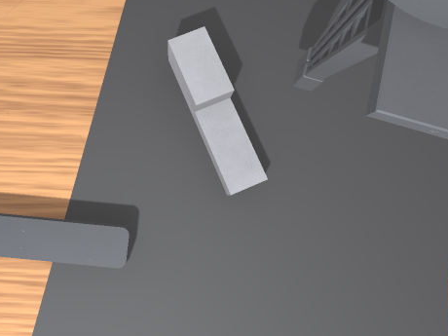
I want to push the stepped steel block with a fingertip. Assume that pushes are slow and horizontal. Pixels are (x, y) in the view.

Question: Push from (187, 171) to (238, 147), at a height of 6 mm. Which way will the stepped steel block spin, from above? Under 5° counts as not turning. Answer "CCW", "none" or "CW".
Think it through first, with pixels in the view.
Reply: In the view, it goes mostly right.
The center of mass is at (209, 101).
The push's line passes below the center of mass.
Pushing right, below the center of mass, turns it counterclockwise.
Answer: CCW
